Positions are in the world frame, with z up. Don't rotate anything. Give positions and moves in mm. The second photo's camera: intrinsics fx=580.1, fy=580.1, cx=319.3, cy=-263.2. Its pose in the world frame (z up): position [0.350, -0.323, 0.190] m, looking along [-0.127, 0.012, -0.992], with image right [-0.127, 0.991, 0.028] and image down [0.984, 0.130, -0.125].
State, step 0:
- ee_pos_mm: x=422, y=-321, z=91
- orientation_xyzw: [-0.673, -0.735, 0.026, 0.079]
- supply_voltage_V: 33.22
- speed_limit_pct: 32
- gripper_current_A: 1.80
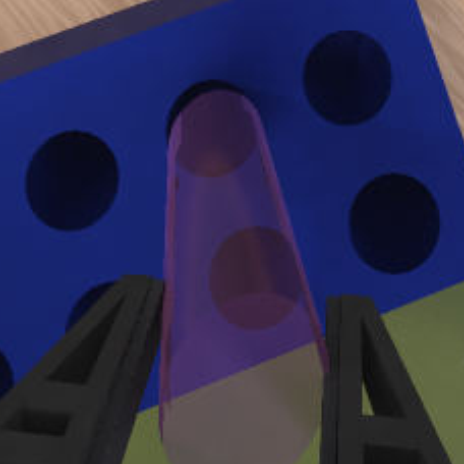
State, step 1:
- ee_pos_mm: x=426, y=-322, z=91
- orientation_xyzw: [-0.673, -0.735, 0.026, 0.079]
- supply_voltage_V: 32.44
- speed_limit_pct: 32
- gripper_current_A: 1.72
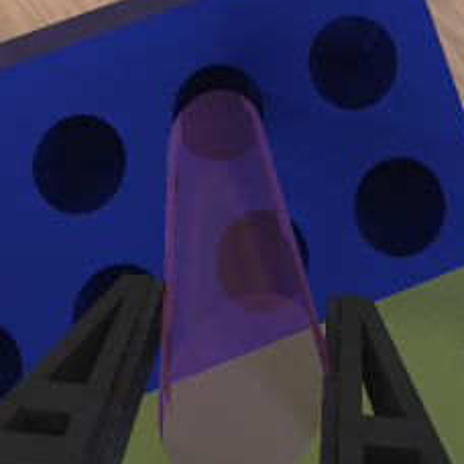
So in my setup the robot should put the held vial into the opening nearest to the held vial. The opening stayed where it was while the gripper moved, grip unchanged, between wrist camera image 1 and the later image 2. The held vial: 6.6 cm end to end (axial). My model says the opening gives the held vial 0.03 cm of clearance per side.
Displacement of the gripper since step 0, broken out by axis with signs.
x=4, y=-1, z=0
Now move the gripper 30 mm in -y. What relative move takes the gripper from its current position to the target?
x=0, y=-30, z=0
